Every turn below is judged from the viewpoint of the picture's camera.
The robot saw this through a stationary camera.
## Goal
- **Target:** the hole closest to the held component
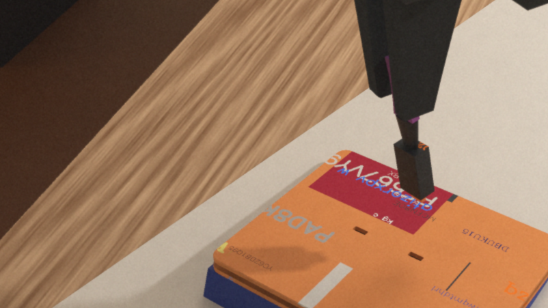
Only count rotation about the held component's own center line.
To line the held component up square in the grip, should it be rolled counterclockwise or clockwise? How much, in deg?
Clockwise, 9°
